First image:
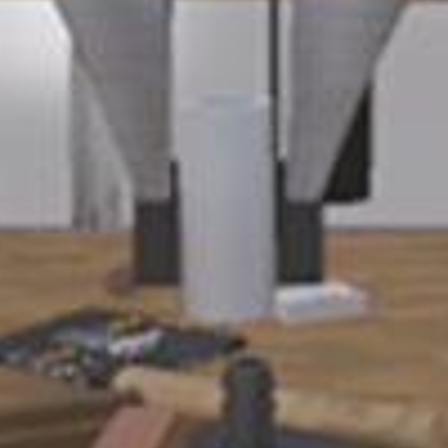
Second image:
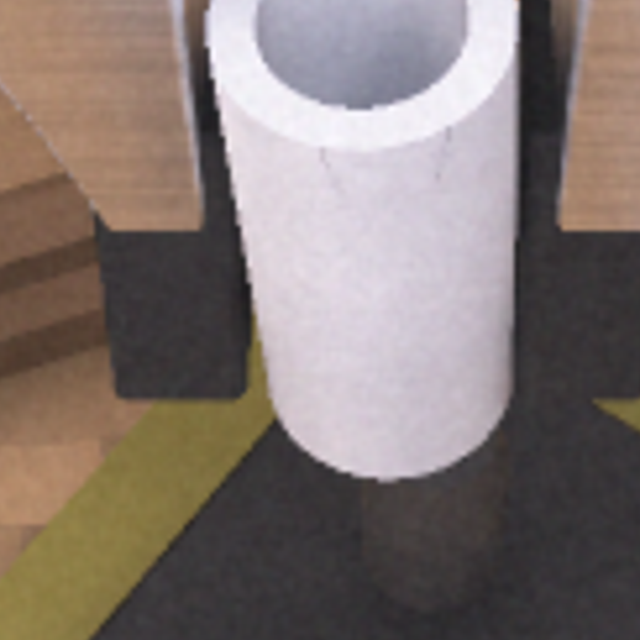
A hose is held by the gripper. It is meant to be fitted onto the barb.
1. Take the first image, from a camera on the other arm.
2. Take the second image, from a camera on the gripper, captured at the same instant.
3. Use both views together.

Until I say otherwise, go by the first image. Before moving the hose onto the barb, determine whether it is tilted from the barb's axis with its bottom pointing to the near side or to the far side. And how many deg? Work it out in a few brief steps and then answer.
If it were straight, the hose would be seen about 75° from end-on
It's seen about 74° from end-on
Its rear end leans 75 - 74 = 1° to the near side, so its bottom points to the far side
=> far side, 1°
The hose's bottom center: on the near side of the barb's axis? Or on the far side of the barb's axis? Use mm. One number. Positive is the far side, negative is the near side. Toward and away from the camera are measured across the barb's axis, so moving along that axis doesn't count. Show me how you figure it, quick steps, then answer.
The first image: bottom at (231, 311), barb at (248, 363)
The second image: bottom at (390, 370), barb at (435, 436)
Let g be the gap along the axis, d the offset away from the first image's camera, and s the offset to the right in the first image
s ≈ -3.4 mm
In the first image it looks 10.4 mm out along the axis: 0.95 g + 0.3 d = 10.4
In the second image it looks 4.7 mm out along the axis: 0.47 g + 0.88 d = 4.7
Solving: g = 11.1 mm, d = -0.6 mm
=> -0.6
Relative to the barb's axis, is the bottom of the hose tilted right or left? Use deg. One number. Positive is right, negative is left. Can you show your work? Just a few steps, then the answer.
Bottom at (231, 311)
30 mm back along its center line: (225, 161)
If it were straight, that would be at (230, 160)
The difference has a component of 5.3 px left
At about 5.2 px/mm, that's 5.3 / 5.2 = 1.0 mm
Its rear end leans asin(1.0 / 30) = 2° that way, so its bottom points right
=> 2
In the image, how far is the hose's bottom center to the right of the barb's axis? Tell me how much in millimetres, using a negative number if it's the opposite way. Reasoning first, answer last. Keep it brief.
Bottom at (231, 311), barb at (248, 363)
Gap along the axis ≈ 11.1 mm
Pushed straight on, it lands at (231, 364)
Its miss has a component of 16.9 px left
Scale that way ≈ 4.98 px/mm
Offset = 16.9 / 4.98 = 3.4 mm
=> -3.4
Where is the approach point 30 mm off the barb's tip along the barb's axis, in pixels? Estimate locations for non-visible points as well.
(248, 216)
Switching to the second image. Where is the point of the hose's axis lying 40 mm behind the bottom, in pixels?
(363, 36)
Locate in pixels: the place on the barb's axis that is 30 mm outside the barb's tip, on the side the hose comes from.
(440, 222)
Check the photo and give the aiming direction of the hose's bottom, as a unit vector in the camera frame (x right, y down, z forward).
[0.04, 0.53, 0.85]
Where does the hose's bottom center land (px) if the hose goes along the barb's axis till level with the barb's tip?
(391, 441)
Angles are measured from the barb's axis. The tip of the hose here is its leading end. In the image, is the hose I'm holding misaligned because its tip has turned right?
Yes
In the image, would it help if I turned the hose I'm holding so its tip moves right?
No
